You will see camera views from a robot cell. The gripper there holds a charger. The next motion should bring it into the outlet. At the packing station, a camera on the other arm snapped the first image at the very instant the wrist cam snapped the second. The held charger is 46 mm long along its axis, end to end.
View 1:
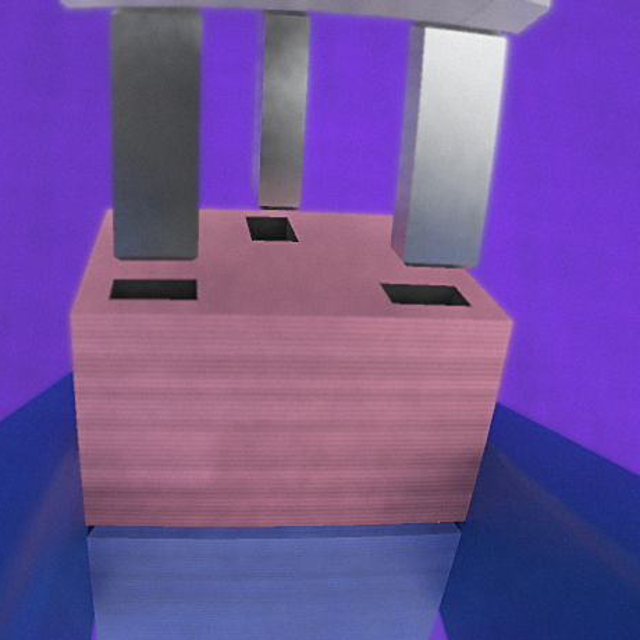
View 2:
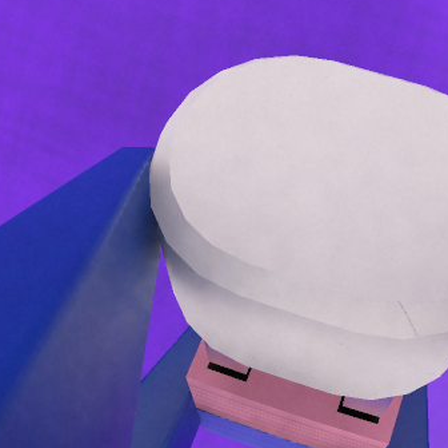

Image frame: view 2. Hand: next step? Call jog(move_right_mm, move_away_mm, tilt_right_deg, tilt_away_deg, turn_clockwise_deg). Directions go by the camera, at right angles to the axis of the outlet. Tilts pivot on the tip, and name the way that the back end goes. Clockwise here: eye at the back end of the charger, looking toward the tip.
jog(-0.2, 0.0, 0, 0, 0)
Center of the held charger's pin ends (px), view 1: x=283, y=222
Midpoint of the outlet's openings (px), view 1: x=279, y=252
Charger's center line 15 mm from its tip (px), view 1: x=292, y=54
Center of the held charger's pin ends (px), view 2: x=316, y=326
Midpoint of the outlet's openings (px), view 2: x=314, y=332
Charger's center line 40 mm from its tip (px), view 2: x=340, y=197
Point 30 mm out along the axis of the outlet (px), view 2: x=329, y=250
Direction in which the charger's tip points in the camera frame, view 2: [0.00, 0.58, 0.82]
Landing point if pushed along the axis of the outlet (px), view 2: x=315, y=332
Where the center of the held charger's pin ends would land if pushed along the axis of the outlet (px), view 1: x=281, y=252
